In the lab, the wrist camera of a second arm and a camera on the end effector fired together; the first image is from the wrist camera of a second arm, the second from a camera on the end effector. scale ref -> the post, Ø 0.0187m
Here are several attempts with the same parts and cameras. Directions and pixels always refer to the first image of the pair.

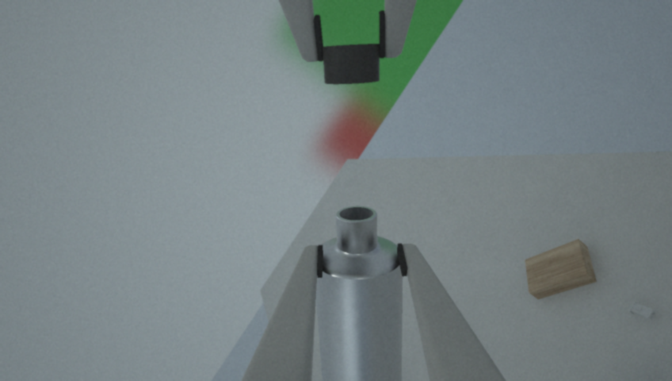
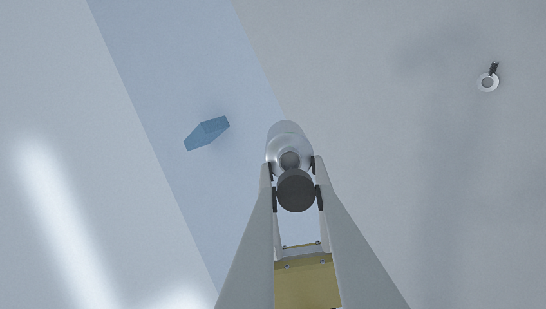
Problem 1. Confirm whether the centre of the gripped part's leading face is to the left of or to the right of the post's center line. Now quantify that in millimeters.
0.0 mm

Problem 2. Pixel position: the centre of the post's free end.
(356, 213)

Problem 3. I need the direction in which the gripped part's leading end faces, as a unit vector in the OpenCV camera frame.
[0.05, 0.94, 0.33]

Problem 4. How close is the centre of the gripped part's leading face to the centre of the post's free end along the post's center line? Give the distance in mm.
57.0 mm

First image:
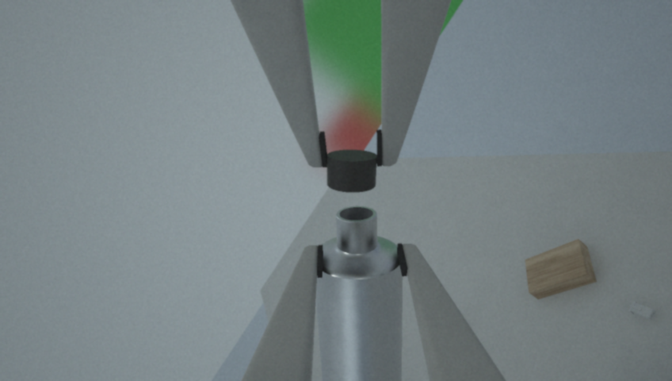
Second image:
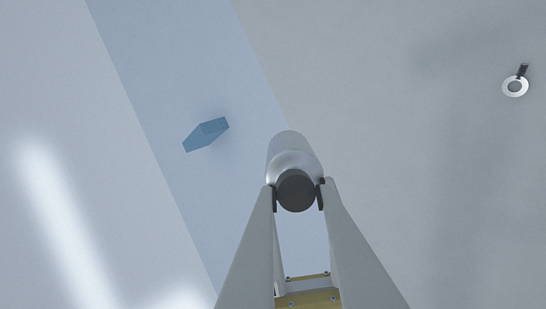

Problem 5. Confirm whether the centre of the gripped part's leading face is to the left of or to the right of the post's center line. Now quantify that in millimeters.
Left, 1.8 mm

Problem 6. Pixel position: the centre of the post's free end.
(356, 213)

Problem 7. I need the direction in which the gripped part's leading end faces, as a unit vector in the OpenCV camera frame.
[-0.01, 0.95, 0.32]

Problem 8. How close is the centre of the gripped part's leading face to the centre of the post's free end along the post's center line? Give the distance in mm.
12.0 mm

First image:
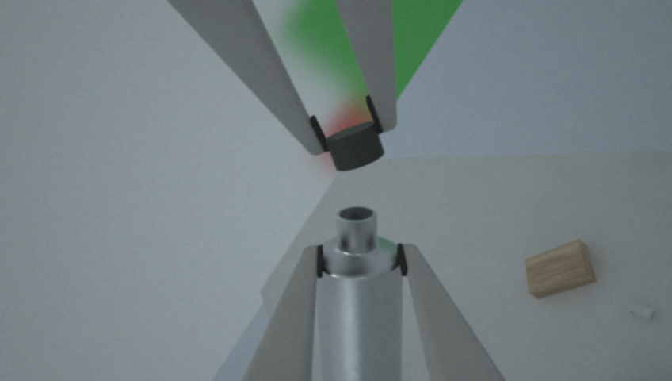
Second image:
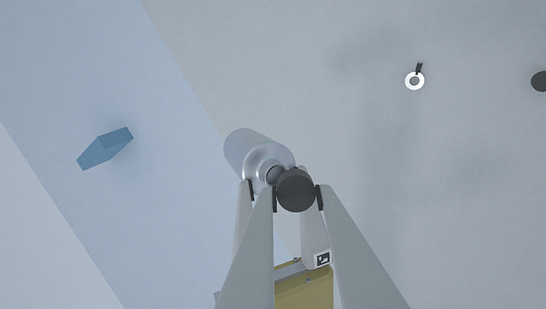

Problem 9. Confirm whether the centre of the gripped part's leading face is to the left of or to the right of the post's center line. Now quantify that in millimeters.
Right, 2.5 mm

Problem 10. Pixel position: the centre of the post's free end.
(356, 213)

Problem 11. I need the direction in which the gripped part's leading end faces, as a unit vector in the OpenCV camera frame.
[0.35, 0.90, 0.28]

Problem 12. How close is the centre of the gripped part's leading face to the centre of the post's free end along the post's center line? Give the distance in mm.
24.1 mm

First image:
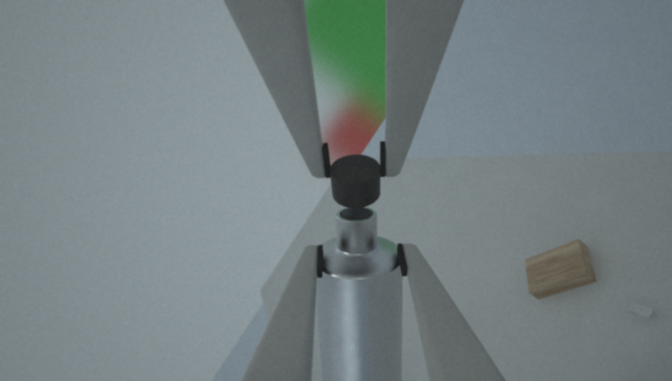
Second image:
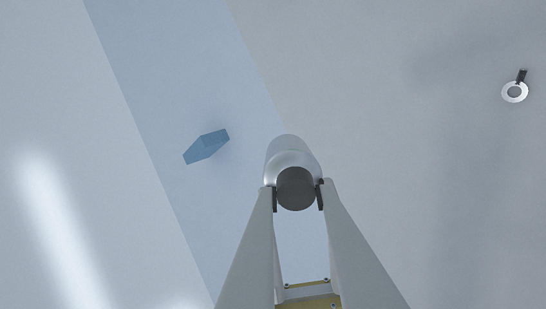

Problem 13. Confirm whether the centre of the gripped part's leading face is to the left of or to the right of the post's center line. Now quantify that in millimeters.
Right, 0.3 mm

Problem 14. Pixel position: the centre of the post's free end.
(356, 213)

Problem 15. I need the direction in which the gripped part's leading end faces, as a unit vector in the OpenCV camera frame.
[0.08, 0.79, 0.61]

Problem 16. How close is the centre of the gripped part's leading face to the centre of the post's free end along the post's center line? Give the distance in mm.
7.8 mm
